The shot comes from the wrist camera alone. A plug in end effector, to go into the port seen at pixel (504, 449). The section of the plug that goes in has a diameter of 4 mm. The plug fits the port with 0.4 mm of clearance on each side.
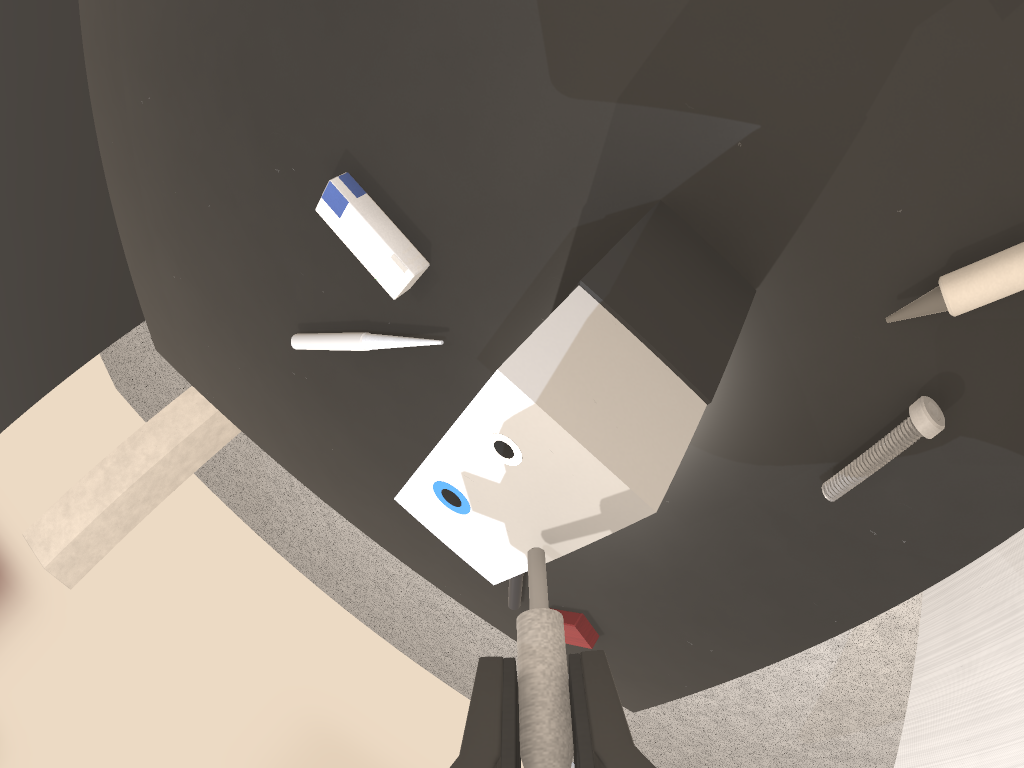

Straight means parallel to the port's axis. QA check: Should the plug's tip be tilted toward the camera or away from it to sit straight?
The tip should be tilted 18° toward the camera.

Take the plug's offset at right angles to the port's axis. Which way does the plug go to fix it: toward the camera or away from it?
Toward the camera, 22.2 mm.

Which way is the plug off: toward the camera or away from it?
Away from the camera, 22.2 mm.

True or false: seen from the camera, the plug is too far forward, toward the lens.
False

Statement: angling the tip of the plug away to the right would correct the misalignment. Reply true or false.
true

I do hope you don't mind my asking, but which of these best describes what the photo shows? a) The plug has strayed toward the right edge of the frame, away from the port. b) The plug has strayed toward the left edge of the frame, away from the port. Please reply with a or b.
a

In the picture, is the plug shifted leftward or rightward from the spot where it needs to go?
It's shifted rightward.

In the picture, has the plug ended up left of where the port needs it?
No
